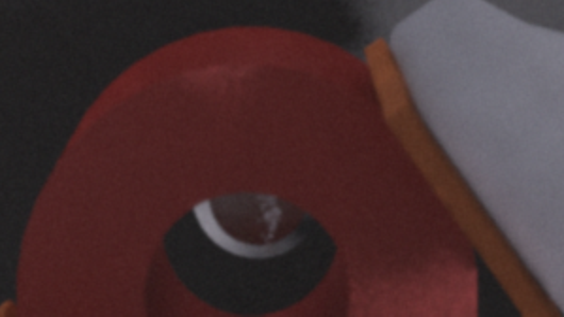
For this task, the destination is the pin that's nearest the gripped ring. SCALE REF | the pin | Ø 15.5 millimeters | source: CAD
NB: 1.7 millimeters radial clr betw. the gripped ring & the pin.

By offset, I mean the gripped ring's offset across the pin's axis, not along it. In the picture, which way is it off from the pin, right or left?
left
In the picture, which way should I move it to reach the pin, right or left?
right
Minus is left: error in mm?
-0.8 mm
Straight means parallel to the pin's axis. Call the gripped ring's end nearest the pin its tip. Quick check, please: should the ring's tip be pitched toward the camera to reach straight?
No
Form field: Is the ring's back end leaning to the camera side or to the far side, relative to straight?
The back end leans 3° to the far side.
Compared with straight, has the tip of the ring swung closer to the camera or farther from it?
closer
